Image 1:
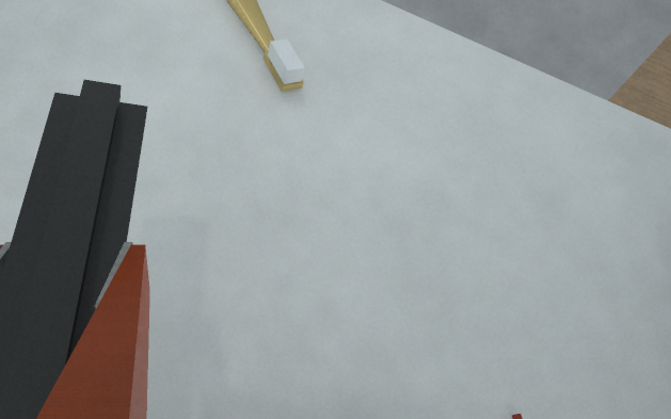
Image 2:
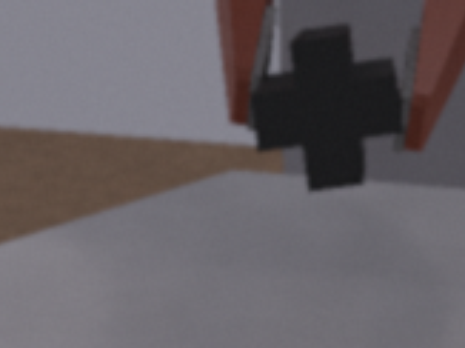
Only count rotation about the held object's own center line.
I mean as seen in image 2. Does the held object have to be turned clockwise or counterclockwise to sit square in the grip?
clockwise
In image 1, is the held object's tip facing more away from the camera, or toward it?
away
